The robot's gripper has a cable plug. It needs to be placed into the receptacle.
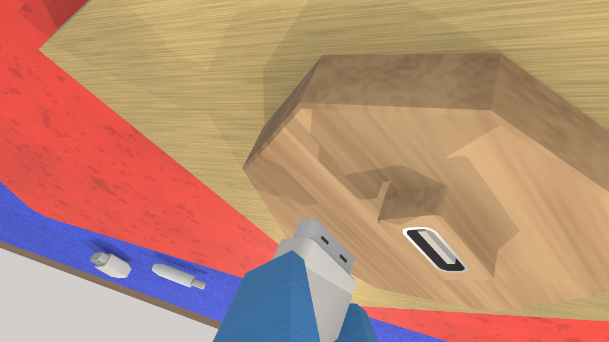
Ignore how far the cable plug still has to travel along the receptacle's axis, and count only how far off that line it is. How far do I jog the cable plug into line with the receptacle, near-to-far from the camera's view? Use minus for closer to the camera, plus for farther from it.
-8.8 mm

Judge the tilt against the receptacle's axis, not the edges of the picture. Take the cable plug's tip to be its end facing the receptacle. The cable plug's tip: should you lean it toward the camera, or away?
toward

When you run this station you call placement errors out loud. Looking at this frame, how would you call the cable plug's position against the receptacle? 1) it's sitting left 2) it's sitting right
1

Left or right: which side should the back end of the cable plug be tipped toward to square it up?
Right
